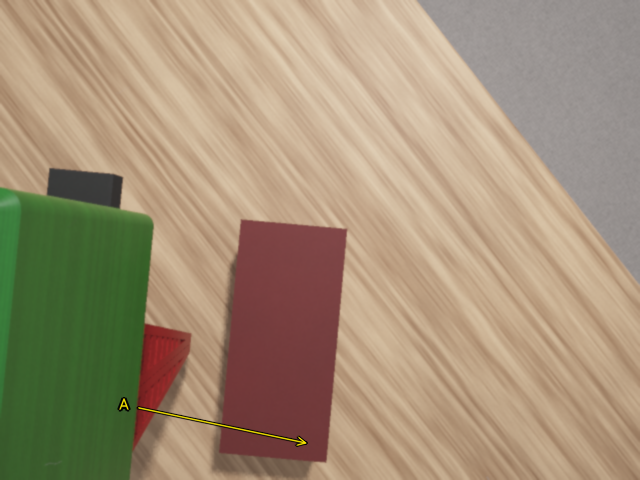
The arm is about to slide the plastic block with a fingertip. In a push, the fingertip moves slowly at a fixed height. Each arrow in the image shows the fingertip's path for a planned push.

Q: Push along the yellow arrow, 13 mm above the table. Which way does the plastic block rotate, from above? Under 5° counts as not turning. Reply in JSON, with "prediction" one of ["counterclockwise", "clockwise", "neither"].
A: {"prediction": "counterclockwise"}
